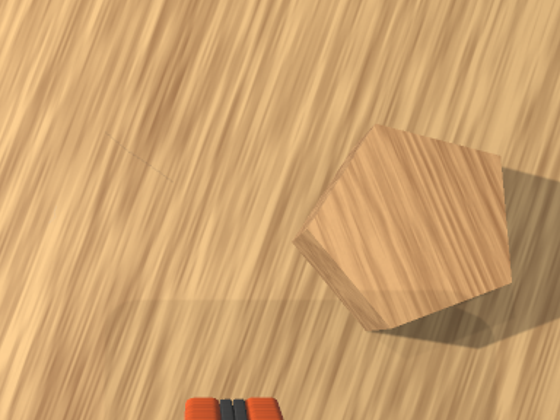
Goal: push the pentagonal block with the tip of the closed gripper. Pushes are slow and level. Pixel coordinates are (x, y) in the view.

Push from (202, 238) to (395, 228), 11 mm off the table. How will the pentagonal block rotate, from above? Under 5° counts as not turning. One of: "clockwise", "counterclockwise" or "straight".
straight
